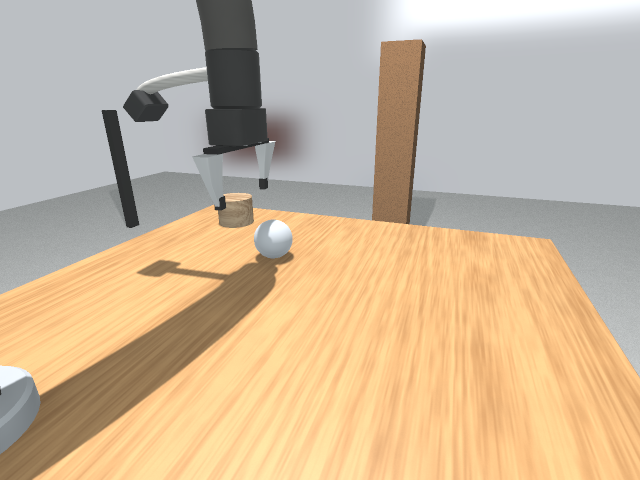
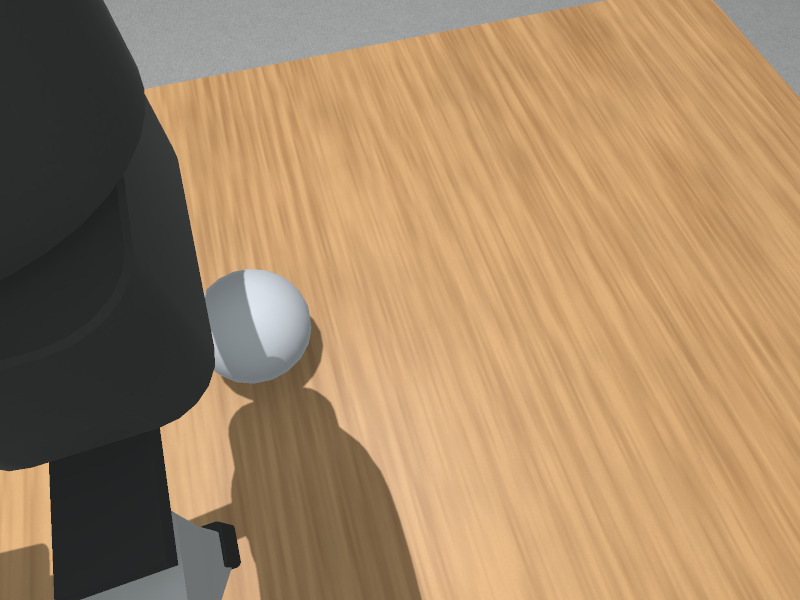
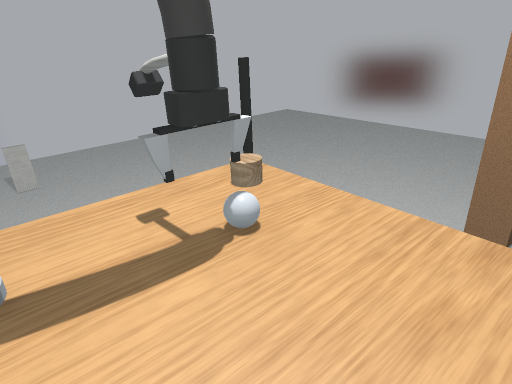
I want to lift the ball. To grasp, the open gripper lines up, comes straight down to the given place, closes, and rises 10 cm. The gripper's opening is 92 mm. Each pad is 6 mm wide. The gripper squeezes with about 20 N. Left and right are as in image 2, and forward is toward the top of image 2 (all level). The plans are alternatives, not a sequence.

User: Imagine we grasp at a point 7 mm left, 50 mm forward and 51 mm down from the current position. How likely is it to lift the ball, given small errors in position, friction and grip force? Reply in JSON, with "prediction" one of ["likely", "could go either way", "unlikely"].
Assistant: {"prediction": "unlikely"}

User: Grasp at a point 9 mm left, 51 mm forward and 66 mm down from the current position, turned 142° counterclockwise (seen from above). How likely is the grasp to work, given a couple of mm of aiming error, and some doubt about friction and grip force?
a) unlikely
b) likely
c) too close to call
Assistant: b

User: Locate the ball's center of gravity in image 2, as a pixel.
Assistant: (253, 325)

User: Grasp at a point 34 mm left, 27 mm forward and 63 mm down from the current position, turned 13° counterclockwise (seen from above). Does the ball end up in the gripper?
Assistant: No.

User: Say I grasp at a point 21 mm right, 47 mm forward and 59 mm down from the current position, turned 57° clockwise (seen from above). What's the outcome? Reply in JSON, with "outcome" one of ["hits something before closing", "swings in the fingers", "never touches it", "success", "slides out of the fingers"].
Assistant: {"outcome": "slides out of the fingers"}

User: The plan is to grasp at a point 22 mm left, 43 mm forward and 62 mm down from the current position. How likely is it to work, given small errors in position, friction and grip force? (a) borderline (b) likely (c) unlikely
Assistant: c

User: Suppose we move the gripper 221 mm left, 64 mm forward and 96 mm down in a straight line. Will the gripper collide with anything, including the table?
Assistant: Yes.

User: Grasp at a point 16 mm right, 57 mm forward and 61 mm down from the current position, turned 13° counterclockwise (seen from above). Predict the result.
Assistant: It slips out as the fingers close.

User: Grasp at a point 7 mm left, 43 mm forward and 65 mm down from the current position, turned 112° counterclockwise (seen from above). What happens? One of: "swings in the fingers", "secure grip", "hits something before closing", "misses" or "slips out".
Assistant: secure grip

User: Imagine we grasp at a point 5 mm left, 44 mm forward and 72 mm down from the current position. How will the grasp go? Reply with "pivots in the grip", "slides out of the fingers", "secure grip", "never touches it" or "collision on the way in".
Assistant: secure grip

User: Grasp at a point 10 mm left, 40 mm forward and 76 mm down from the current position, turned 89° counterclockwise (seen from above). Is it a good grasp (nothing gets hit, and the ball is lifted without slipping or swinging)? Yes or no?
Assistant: Yes

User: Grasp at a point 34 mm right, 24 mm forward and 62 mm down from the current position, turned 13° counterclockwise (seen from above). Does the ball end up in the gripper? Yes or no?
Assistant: No

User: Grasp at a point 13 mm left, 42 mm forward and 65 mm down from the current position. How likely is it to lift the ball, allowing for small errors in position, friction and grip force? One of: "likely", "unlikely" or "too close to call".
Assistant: too close to call

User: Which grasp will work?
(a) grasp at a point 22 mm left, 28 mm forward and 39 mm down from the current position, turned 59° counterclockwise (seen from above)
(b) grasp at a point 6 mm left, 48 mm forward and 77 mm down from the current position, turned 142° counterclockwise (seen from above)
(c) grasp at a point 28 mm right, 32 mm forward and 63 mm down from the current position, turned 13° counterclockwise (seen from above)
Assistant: (b)
